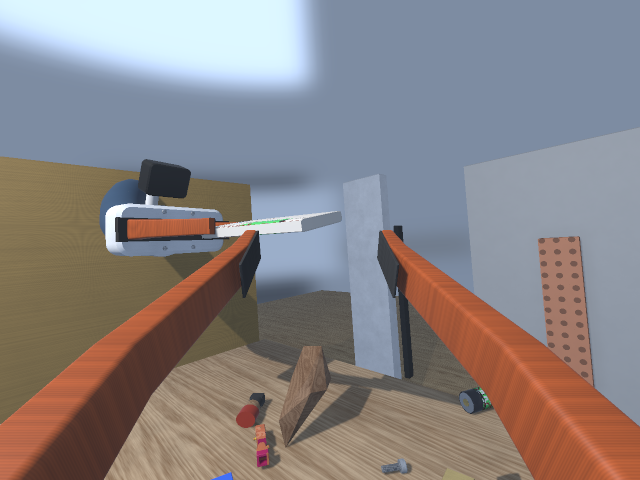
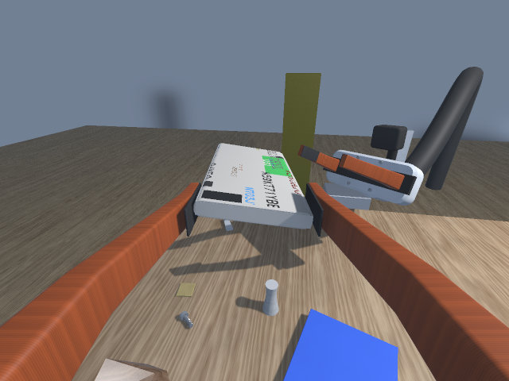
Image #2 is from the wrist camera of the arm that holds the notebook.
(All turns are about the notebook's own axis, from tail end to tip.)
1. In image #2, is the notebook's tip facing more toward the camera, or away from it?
Away

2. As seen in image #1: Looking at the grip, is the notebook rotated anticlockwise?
Yes

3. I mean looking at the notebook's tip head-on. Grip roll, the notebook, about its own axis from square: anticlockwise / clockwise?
Anticlockwise
